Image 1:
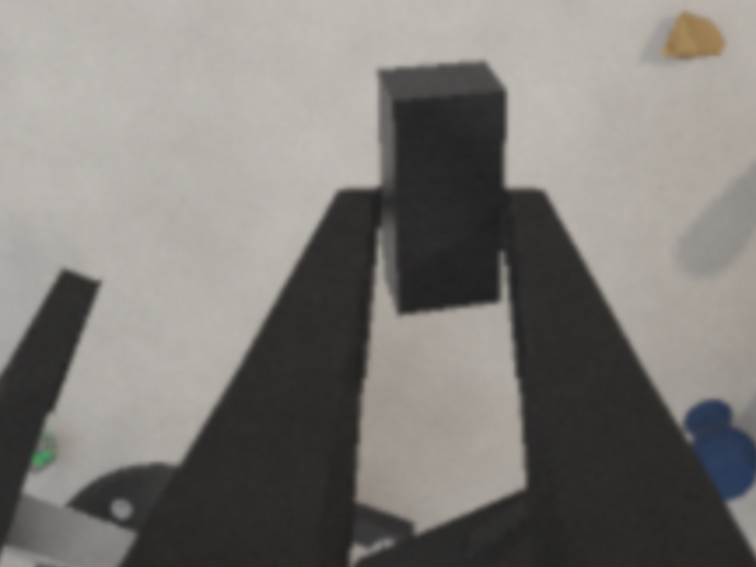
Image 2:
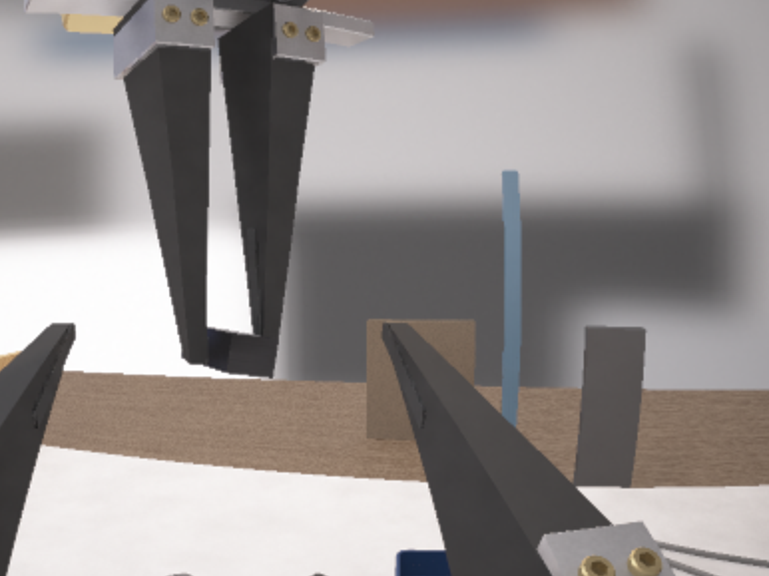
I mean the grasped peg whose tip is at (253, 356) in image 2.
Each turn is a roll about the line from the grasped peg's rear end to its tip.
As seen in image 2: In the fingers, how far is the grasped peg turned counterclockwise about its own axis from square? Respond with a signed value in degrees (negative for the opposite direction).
-13.1
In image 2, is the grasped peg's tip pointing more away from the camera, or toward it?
Toward
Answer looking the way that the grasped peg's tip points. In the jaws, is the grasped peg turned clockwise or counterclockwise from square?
Counterclockwise
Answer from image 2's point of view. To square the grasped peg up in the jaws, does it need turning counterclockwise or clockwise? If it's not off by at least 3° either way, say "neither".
Counterclockwise
